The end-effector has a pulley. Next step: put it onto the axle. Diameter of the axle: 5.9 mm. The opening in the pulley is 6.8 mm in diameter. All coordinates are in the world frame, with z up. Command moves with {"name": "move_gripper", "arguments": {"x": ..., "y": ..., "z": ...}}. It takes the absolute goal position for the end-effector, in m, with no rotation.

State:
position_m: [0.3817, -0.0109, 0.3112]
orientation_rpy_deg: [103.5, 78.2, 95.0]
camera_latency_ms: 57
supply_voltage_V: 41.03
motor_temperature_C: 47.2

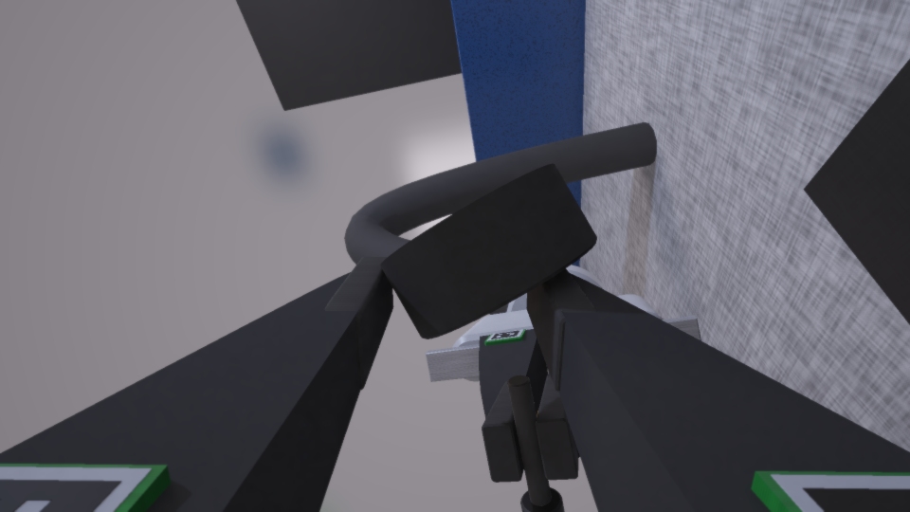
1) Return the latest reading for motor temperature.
47.2 C
